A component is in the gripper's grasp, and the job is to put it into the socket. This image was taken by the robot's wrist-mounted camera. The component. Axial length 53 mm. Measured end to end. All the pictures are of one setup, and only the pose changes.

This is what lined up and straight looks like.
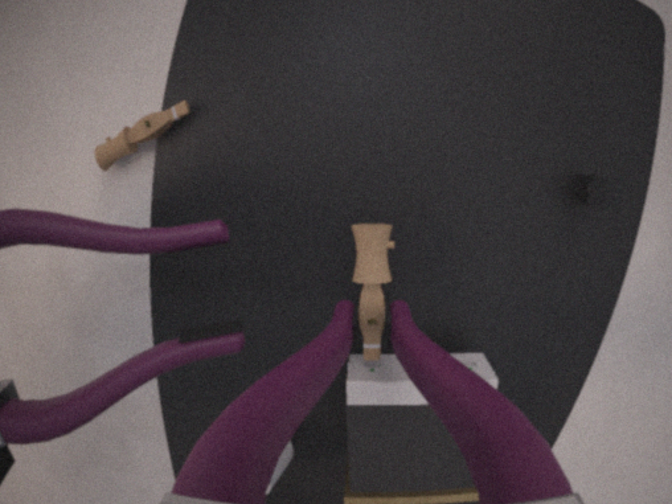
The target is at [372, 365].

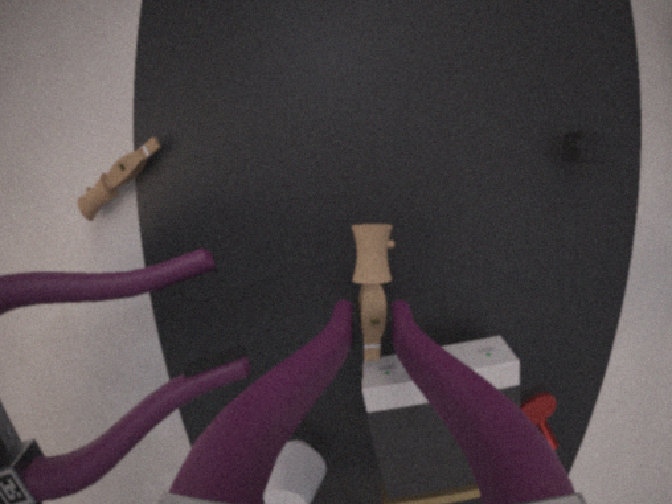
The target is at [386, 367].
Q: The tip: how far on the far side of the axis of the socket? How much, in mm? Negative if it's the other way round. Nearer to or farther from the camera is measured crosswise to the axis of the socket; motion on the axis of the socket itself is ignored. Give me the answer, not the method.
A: 5.4

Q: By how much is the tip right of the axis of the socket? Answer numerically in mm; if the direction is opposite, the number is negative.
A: -5.1

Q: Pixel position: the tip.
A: [372, 359]

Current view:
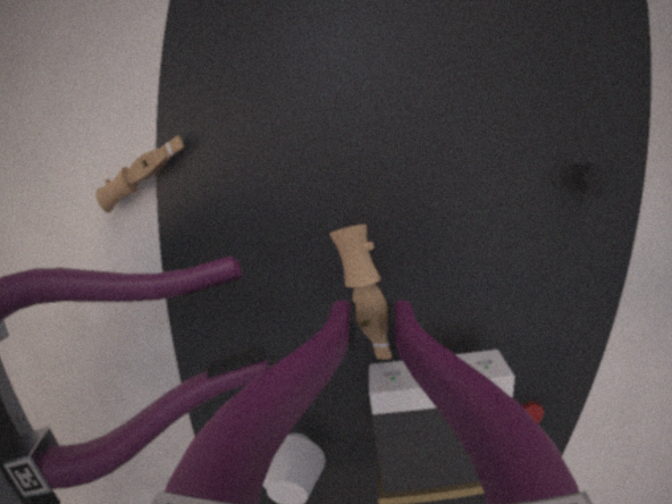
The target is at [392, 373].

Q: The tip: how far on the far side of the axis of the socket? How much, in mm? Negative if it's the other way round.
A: -2.7

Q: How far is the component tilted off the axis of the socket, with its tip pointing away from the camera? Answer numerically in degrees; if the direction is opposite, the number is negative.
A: 0

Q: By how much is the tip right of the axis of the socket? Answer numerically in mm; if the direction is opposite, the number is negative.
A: -2.6

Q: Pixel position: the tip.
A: [384, 357]

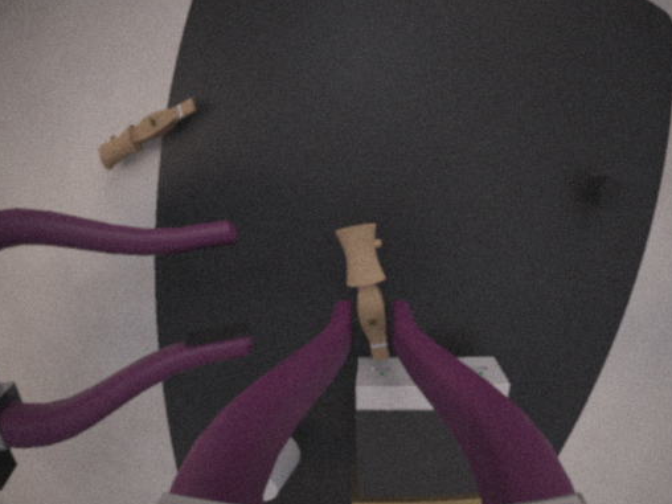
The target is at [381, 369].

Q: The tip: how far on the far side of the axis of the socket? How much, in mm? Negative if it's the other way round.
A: 3.4

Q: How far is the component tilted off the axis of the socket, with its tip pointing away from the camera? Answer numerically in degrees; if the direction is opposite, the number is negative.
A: 2

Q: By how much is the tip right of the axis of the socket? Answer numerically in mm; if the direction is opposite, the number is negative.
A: -0.2

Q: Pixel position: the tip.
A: [381, 358]

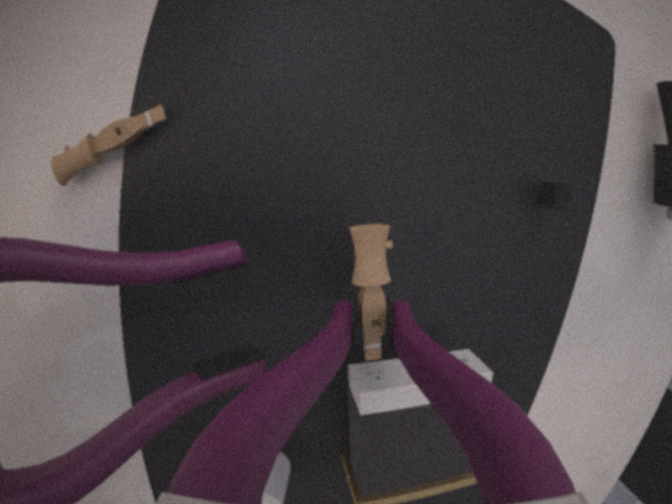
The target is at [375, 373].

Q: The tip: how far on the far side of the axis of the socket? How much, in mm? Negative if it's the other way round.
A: -1.1

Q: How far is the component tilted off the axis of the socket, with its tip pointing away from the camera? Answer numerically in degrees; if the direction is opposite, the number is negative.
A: 3

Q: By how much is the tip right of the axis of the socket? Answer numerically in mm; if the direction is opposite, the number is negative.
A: -1.0

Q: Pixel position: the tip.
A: [373, 358]

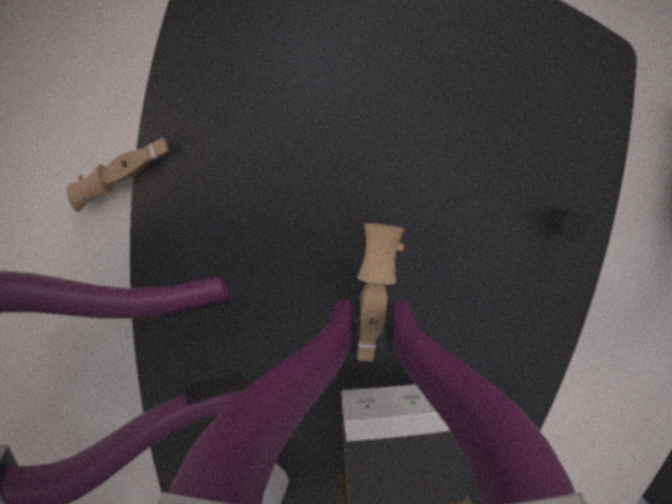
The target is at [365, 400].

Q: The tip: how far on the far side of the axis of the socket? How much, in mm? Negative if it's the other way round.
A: 0.0

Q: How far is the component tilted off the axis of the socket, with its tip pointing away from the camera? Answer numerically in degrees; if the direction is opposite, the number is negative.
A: -1

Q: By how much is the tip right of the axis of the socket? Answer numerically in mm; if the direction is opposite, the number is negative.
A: -0.2

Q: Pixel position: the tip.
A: [364, 359]

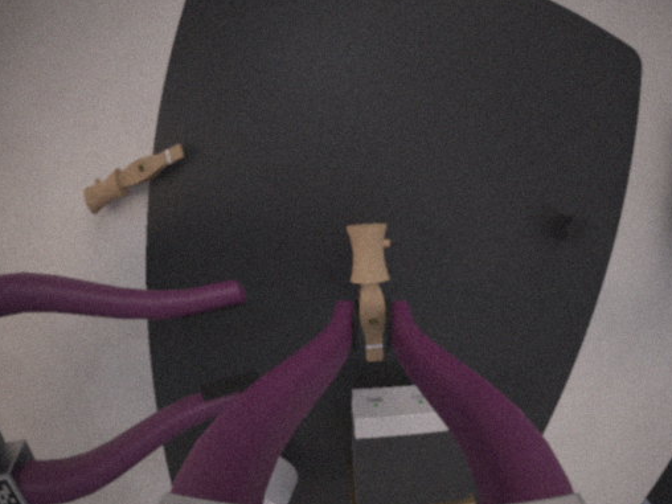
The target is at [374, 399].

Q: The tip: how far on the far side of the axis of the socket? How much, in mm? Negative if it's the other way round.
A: -4.6

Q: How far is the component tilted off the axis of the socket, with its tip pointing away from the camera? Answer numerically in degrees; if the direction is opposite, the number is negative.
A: -1

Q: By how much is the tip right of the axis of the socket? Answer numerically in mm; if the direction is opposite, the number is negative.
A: 0.1

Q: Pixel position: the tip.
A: [374, 359]

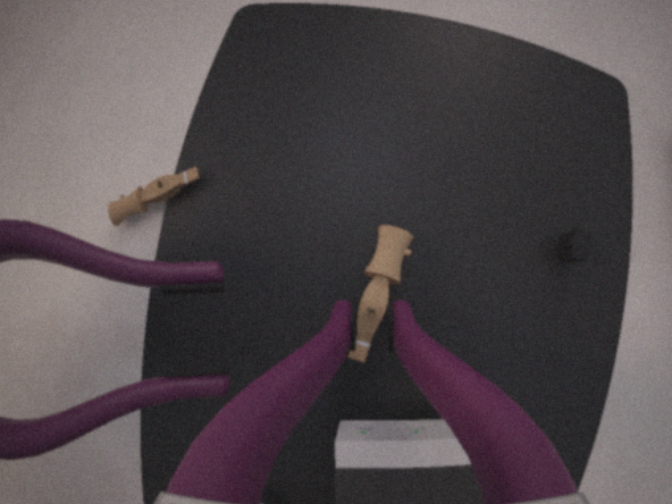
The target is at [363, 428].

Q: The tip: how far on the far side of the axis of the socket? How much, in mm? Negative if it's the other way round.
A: 1.7

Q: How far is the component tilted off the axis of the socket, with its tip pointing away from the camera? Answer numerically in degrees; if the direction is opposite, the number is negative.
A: -11

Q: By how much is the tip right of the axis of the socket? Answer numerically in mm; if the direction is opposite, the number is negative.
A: -2.5

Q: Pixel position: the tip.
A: [356, 359]
